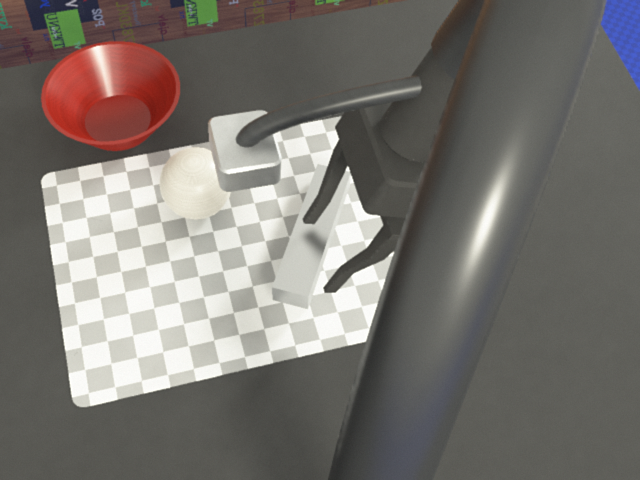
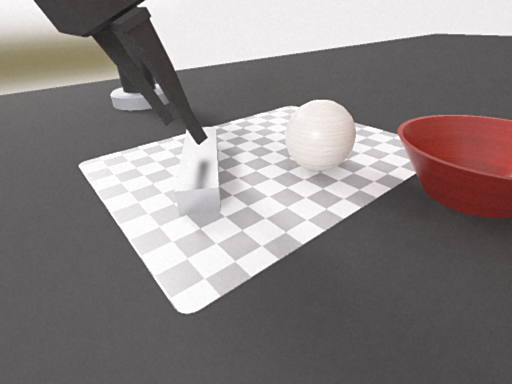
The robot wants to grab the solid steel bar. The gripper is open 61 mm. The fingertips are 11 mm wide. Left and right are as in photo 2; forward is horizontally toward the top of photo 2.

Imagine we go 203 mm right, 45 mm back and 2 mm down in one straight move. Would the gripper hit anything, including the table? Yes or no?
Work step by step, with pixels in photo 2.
Path of the gripper's tip: (184, 130) to (428, 145)
Height above the table: 30 mm to 27 mm
After 75 mm, a finger hits the ball at (295, 143).
Answer: Yes
